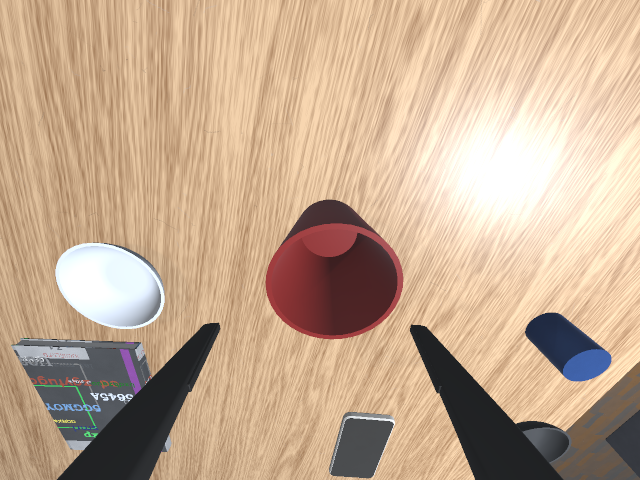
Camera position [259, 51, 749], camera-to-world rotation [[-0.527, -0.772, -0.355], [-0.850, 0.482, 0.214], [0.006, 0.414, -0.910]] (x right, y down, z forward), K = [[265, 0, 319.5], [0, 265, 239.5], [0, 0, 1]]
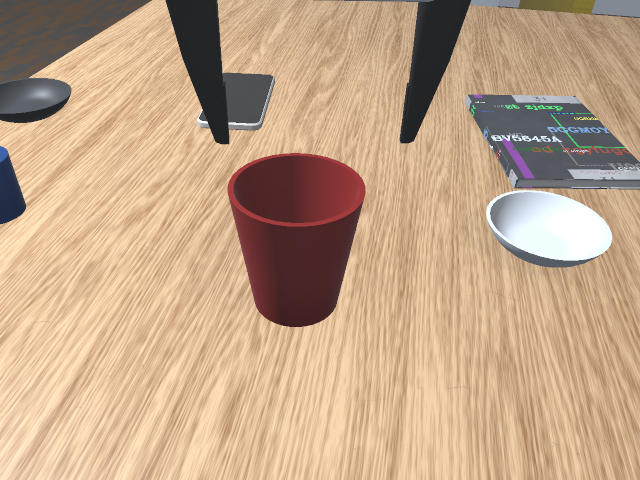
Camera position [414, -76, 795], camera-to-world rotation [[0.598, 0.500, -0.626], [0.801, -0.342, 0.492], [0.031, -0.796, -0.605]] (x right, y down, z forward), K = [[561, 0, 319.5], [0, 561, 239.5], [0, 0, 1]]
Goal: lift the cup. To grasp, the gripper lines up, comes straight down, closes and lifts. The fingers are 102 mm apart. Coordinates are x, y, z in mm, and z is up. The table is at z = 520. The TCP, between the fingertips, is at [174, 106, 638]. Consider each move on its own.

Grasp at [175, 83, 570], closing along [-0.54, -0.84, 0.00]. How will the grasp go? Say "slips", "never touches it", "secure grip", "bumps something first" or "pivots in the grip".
secure grip

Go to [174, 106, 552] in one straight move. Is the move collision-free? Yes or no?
No

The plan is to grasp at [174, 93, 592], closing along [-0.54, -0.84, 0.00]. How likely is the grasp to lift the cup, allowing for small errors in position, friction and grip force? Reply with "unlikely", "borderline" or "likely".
likely

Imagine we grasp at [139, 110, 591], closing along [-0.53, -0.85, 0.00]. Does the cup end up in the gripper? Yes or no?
No

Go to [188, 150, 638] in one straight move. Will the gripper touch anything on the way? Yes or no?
No

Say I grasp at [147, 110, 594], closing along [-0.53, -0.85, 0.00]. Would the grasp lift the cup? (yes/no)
no
